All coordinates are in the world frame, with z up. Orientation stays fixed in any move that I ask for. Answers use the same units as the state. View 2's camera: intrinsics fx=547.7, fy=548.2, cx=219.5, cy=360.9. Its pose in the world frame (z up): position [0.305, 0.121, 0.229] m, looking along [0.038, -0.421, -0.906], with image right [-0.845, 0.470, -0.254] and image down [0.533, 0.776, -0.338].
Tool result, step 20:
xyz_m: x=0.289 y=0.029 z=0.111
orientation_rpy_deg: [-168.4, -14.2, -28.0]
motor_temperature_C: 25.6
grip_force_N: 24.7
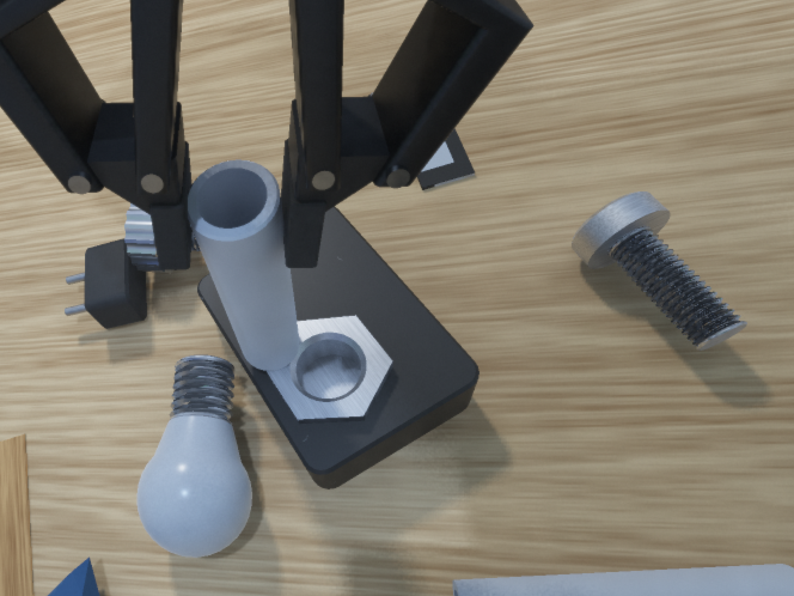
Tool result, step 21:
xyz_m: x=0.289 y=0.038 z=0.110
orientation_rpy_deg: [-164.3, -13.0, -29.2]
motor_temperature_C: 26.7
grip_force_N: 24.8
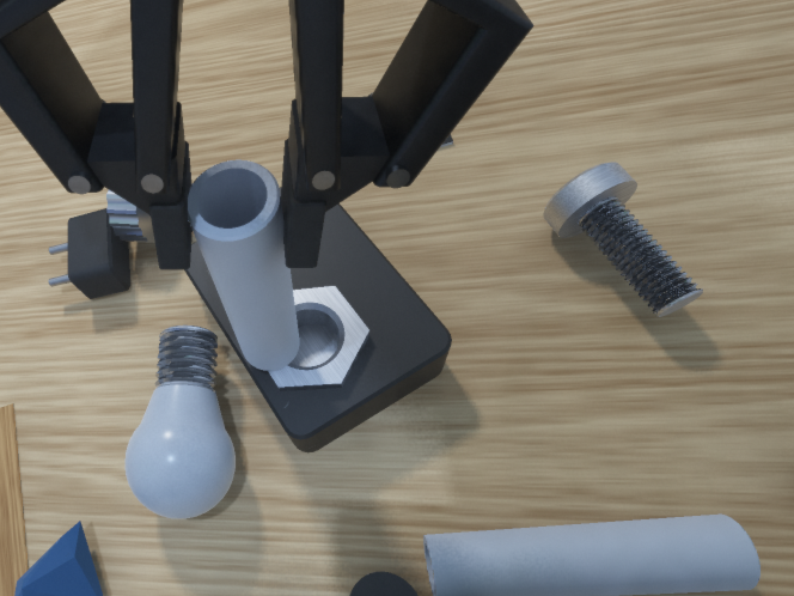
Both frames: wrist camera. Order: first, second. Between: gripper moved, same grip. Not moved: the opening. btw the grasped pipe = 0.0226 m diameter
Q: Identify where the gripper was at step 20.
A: x=0.289 y=0.029 z=0.111
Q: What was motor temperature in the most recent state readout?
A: 26.7 C
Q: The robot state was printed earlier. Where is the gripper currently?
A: x=0.289 y=0.038 z=0.110
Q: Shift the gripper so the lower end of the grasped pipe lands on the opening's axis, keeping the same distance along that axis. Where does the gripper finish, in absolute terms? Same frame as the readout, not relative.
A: x=0.276 y=0.043 z=0.110
